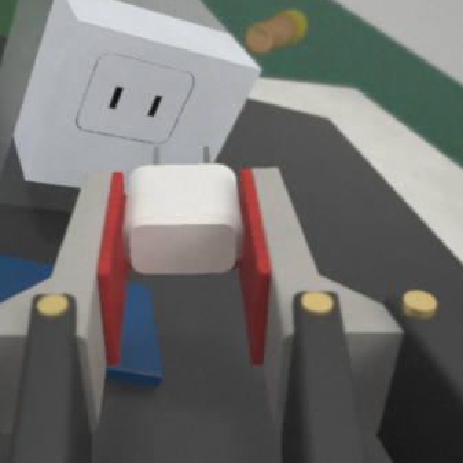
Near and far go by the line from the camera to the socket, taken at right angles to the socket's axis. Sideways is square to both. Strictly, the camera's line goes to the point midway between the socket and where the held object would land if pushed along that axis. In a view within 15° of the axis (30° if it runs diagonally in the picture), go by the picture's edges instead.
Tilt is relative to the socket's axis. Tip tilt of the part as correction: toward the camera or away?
As correction, the tip should be tilted 16° toward the camera.
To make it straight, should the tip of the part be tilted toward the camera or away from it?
The tip should be tilted 16° toward the camera.
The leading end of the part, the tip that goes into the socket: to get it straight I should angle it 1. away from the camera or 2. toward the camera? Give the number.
2
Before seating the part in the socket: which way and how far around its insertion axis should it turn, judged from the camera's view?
clockwise 24°
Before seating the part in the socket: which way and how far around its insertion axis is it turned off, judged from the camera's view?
counterclockwise 24°
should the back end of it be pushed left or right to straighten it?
right
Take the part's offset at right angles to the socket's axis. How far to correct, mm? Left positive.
3.5 mm
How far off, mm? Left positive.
-3.5 mm
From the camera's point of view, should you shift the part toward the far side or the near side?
The near side
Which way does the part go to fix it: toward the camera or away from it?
Toward the camera, 2.0 mm.
